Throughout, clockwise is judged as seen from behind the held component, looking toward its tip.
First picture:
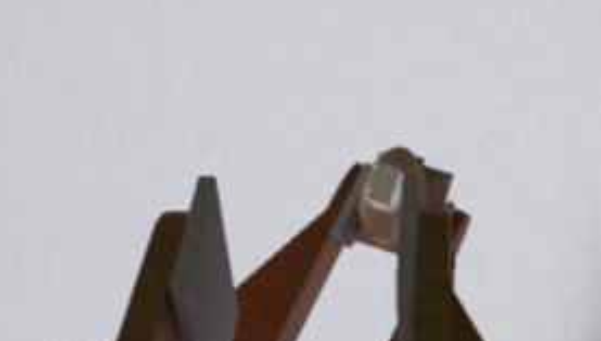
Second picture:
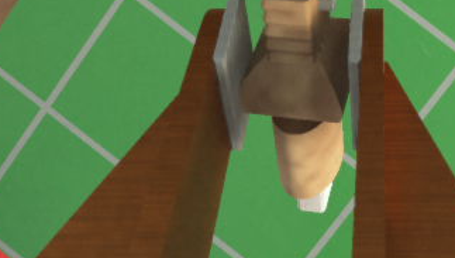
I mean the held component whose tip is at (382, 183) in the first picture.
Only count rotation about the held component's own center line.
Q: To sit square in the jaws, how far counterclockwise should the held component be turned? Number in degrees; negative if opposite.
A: 8
